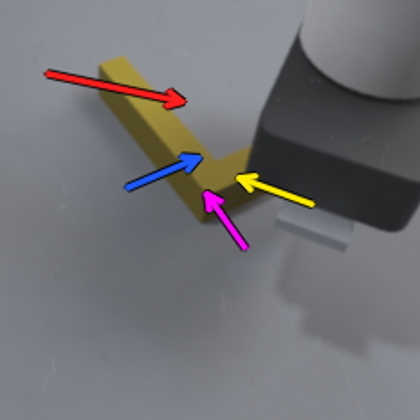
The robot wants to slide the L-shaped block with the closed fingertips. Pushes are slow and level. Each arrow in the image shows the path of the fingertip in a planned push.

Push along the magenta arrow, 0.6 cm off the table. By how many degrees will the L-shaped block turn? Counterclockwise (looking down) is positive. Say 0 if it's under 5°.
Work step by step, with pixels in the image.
The push goes from (244, 247) to (206, 193).
In the image, it goes mostly up.
The center of mass is at (176, 142). Projected to the push's height, it's at (175, 150).
The push's line passes through the center of mass.
Pushing up, through the center of mass, slides it with almost no turn.
Answer: 0
